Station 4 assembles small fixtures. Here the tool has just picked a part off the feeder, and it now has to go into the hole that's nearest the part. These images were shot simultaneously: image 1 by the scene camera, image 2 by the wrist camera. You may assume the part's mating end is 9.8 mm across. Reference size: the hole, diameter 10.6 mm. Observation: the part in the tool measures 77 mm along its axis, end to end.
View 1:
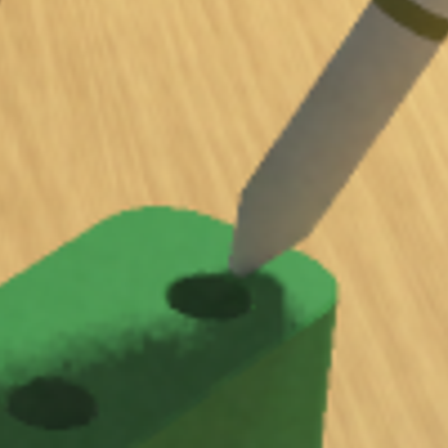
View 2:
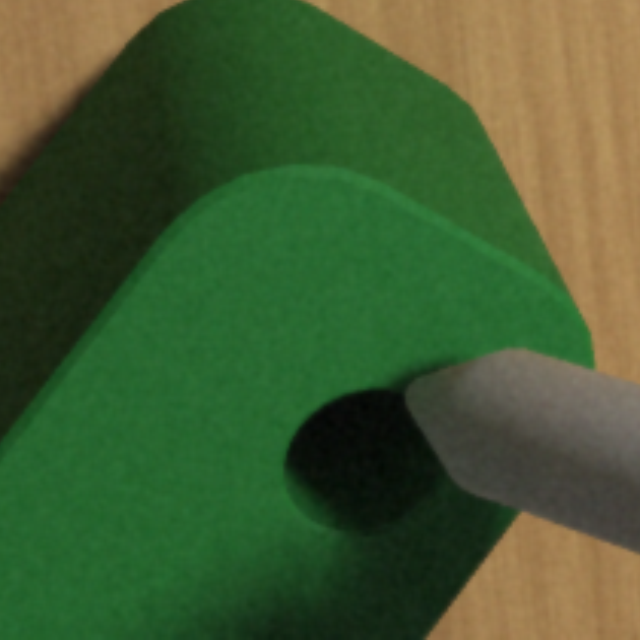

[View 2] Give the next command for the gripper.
Swing the part's rear end 29° left, pivoting on its tip. Shift the part 4.7 mm left and 3.9 mm away from the camera. Then guide it straight in.
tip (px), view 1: (236, 271)
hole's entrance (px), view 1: (208, 295)
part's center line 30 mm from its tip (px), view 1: (371, 72)
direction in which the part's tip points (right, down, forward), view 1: [-0.44, 0.81, 0.39]
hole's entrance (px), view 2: (365, 463)
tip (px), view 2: (420, 394)
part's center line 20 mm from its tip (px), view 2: (613, 458)
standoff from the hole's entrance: 0.7 mm
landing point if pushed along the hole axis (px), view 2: (418, 389)
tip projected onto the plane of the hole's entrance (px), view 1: (235, 276)
